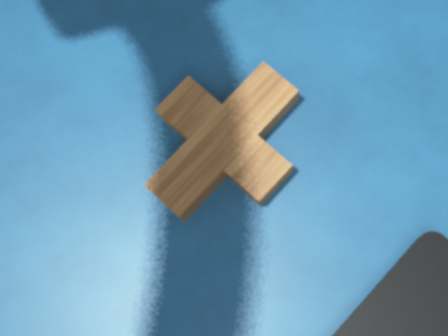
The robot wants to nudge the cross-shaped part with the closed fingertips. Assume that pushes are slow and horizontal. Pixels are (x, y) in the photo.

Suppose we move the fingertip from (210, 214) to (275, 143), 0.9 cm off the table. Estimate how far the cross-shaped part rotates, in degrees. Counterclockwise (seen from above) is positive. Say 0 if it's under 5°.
36
